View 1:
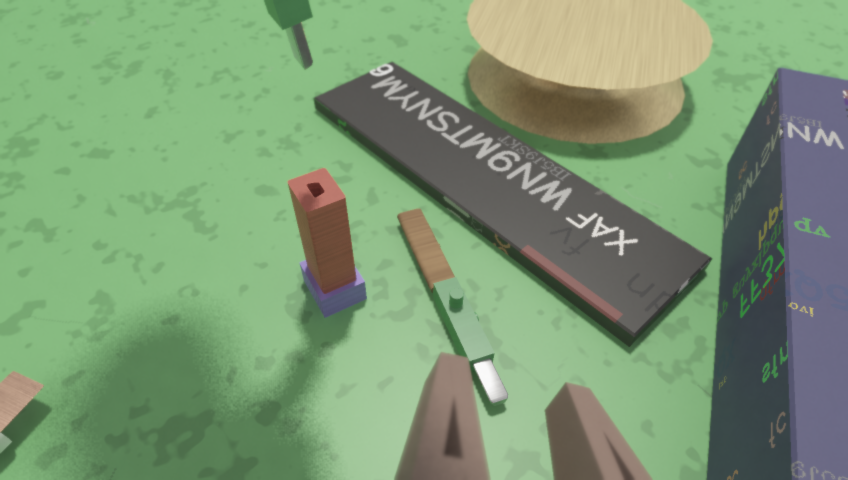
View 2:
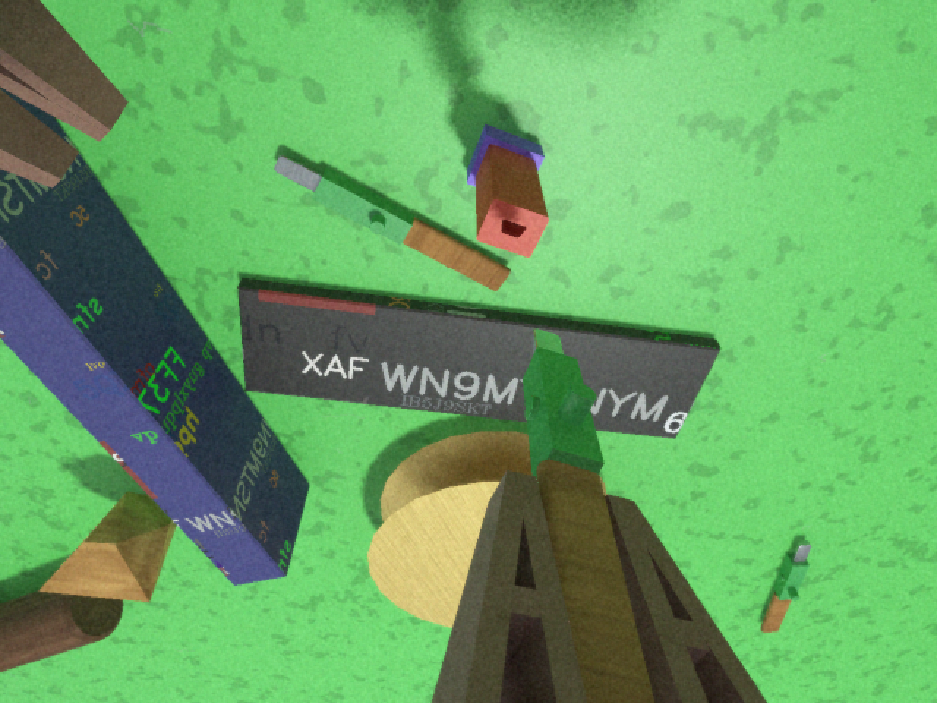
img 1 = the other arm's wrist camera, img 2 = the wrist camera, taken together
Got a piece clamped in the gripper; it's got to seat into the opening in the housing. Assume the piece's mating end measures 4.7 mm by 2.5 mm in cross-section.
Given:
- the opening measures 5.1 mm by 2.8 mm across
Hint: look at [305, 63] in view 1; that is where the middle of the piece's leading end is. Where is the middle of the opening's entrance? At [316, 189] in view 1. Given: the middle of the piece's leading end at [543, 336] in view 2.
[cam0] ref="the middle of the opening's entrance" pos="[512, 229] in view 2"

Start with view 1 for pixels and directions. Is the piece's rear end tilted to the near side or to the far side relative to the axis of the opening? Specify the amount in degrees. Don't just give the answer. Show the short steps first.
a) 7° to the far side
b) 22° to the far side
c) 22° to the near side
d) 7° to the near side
If it were straight, the piece would be seen about 60° from end-on
It's seen about 53° from end-on
Its rear end leans 60 - 53 = 7° to the near side, so its tip points to the far side
Answer: d
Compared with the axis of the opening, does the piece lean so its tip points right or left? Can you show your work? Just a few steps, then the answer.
Tip at [305, 63]
10 mm back along its center line: [291, 18]
If it were straight, that would be at [296, 13]
The difference has a component of 6.2 px left
At about 5.58 px/mm, that's 6.2 / 5.58 = 1.1 mm
Its rear end leans asin(1.1 / 10) = 6° that way, so its tip points right
Answer: Right
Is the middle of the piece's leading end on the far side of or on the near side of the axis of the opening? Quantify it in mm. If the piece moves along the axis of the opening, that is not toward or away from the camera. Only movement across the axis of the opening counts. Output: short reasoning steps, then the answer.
View 1: tip at [305, 63], opening at [316, 189]
View 2: tip at [543, 336], opening at [512, 229]
Let g be the gap along the axis, d the offset away from view 1's camera, and s the offset to the right in view 1
s ≈ 2.3 mm
In view 1 it looks 24.5 mm out along the axis: 0.74 g + 0.67 d - 0.01 s = 24.5
In view 2 it looks 3.0 mm across the axis (right is positive): 0.69 d - 0.72 s = 3.0
Solving: g = 27.0 mm, d = 6.7 mm
Answer: Far side, 6.7 mm
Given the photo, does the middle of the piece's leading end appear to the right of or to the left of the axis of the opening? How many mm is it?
Right, 2.3 mm
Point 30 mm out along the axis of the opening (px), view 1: [293, 68]
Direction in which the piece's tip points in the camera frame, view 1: [0.08, 0.56, 0.83]
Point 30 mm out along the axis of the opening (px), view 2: [523, 317]
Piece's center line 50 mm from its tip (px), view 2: [586, 579]
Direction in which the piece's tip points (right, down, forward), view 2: [0.03, -0.47, 0.88]
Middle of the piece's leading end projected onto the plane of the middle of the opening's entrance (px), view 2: [530, 256]
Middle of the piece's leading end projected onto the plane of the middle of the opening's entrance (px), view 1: [322, 168]
